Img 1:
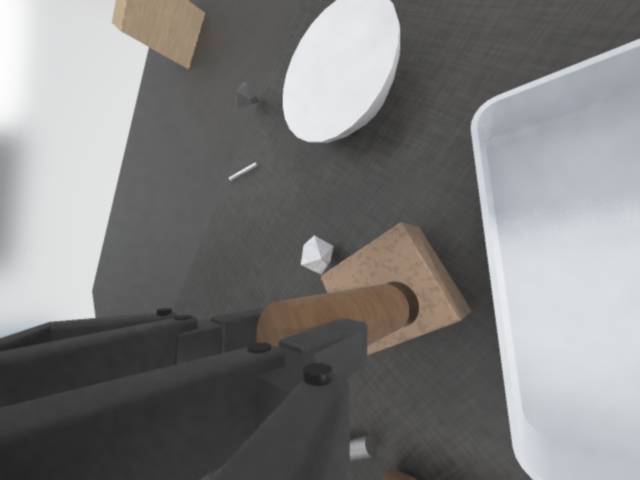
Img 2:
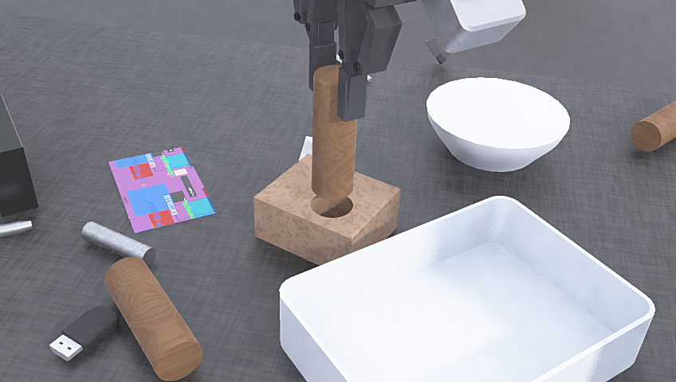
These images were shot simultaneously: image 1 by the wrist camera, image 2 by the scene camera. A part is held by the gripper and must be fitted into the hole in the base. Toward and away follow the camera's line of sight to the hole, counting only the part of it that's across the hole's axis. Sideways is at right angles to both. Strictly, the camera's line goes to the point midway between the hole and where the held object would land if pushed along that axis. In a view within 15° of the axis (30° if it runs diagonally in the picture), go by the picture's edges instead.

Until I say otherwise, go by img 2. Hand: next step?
It's lined up and straight, so guide it straight in.
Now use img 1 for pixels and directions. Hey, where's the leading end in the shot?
(386, 307)
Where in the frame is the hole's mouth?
(396, 304)
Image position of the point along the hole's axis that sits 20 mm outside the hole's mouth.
(380, 309)
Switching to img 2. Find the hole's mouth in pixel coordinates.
(331, 204)
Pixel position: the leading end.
(332, 187)
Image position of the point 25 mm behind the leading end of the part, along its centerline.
(333, 151)
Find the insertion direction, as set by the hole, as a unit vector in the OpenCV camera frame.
[-0.04, 0.81, 0.58]
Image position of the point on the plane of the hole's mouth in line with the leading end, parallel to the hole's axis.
(331, 204)
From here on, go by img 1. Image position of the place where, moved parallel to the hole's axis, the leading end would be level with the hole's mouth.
(396, 304)
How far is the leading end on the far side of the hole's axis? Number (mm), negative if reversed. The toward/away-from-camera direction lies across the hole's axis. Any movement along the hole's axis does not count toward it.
0
